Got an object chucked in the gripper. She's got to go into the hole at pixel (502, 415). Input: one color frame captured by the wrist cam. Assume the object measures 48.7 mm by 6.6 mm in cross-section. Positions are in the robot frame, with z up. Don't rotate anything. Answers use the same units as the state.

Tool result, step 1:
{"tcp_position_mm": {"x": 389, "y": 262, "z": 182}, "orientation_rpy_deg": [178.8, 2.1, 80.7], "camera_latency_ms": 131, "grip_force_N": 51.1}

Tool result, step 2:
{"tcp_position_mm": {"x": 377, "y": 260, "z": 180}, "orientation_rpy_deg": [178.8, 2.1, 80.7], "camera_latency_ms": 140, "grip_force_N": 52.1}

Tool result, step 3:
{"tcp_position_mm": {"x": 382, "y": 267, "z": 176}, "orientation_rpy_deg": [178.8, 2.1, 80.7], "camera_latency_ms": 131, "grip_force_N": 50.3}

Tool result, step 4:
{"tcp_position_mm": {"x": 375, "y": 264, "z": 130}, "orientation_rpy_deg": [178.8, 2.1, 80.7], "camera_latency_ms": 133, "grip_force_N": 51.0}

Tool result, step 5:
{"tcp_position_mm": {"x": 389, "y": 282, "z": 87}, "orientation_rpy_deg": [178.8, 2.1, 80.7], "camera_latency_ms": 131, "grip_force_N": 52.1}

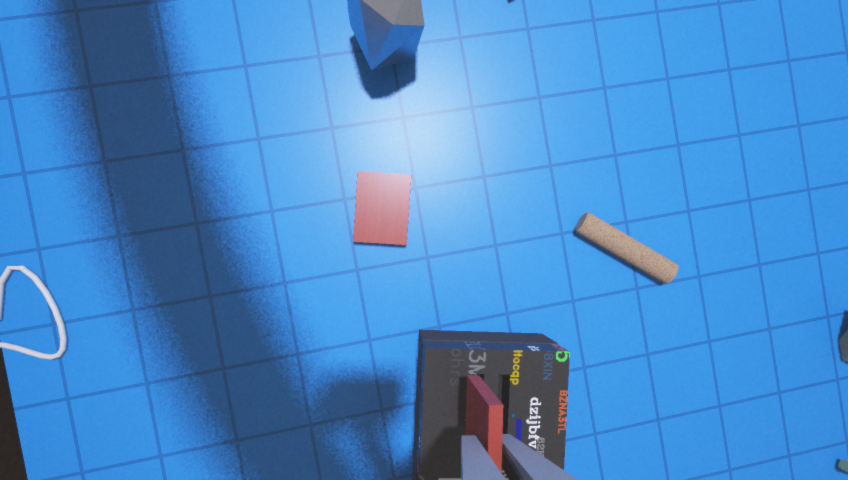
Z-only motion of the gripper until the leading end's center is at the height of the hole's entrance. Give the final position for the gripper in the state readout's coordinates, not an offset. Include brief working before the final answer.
Now at {"x": 389, "y": 282, "z": 87}
Move by {"x": 0, "y": 0, "z": -21}
x: 389 + 0 = 389
y: 282 + 0 = 282
z: 87 - 21 = 66
Answer: {"x": 389, "y": 282, "z": 66}
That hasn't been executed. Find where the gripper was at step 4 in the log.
{"x": 375, "y": 264, "z": 130}
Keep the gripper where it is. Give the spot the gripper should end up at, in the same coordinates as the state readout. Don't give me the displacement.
{"x": 389, "y": 282, "z": 87}
